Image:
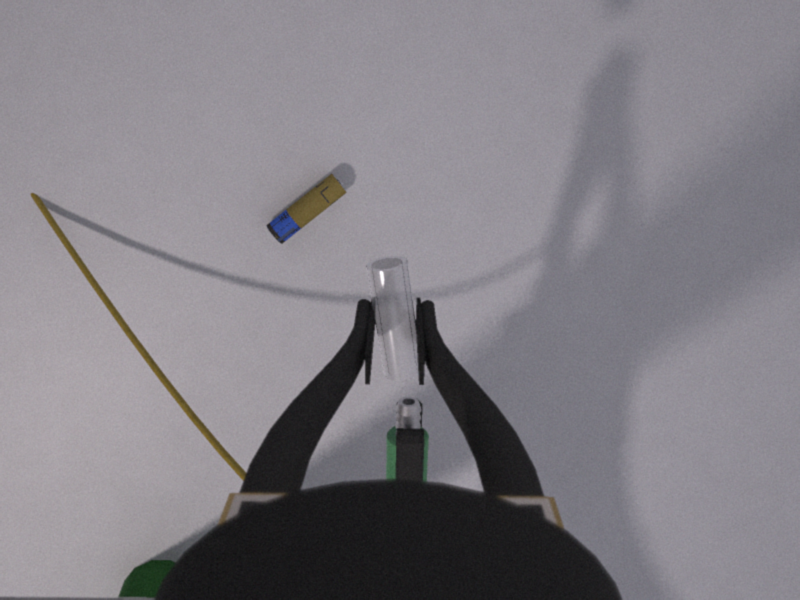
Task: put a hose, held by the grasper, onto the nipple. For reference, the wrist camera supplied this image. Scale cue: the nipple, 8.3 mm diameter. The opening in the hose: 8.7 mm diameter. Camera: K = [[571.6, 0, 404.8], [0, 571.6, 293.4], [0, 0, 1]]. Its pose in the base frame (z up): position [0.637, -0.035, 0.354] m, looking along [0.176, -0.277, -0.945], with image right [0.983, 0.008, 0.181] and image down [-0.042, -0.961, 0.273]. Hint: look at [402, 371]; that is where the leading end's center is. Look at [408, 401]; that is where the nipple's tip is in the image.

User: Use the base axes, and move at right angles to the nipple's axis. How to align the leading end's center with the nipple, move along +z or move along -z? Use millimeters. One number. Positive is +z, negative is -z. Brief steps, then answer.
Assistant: Move right ≈ 2.1 mm, along [0.98, -0.02, 0.19]
Move to the far side ≈ 4.5 mm, along [0.19, 0.08, -0.98]
z: 2.1 × 0.19 + 4.5 × -0.98 = -4.0 mm
=> -4.0
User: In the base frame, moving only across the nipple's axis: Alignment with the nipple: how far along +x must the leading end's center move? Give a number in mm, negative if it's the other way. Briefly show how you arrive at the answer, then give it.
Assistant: Move right ≈ 2.1 mm, along [0.98, -0.02, 0.19]
Move to the far side ≈ 4.5 mm, along [0.19, 0.08, -0.98]
x: 2.1 × 0.98 + 4.5 × 0.19 = 2.9 mm
=> 2.9
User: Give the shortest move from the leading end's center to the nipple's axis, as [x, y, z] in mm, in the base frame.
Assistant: [2.9, 0.3, -4.0]
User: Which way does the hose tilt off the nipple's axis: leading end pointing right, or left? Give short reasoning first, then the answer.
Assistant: Leading end at [402, 371]
30 mm back along its center line: [389, 281]
If it were straight, that would be at [405, 278]
The difference has a component of 15.4 px left
At about 3.49 px/mm, that's 15.4 / 3.49 = 4.4 mm
Its back end leans asin(4.4 / 30) = 8° that way, so its leading end points right
=> Right
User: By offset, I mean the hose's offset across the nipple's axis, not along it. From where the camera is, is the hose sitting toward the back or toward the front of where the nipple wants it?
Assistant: front
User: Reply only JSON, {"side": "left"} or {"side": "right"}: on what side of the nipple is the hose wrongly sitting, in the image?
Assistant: {"side": "left"}
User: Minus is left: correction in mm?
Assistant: 2.1 mm
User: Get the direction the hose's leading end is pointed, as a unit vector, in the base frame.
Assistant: [0.16, -0.98, -0.11]
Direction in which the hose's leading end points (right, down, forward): [0.13, 0.91, 0.40]
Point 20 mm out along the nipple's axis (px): [410, 345]
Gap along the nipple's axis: 13.5 mm
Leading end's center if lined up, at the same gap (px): [409, 364]
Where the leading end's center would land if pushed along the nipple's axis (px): [401, 409]
